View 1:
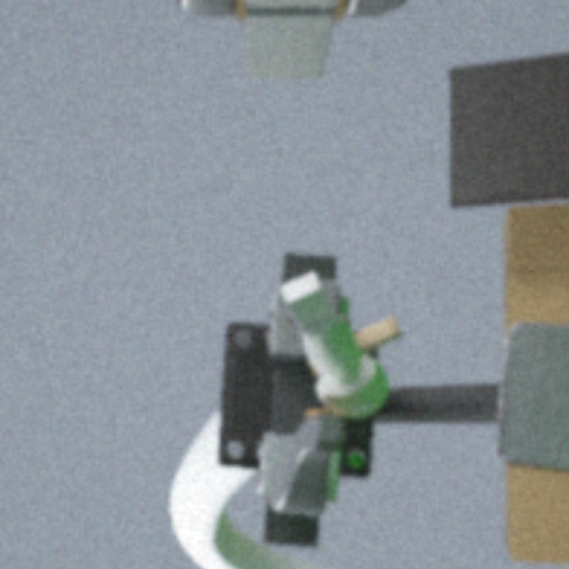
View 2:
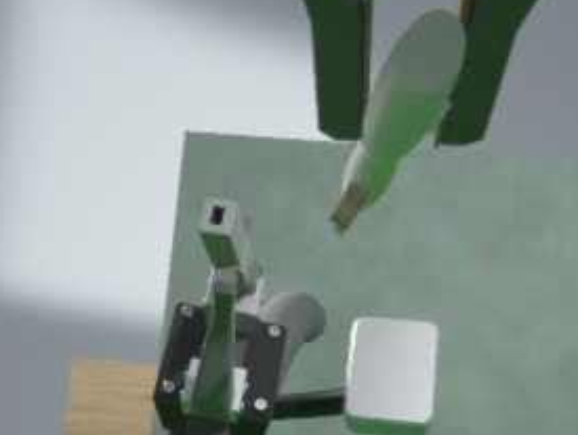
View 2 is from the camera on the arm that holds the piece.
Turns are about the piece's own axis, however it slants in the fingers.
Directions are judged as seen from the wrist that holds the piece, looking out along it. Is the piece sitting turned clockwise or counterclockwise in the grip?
clockwise
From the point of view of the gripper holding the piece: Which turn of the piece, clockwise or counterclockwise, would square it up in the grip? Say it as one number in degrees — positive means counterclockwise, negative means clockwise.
28
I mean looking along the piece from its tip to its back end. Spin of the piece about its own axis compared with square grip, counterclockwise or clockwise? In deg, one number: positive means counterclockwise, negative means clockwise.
28
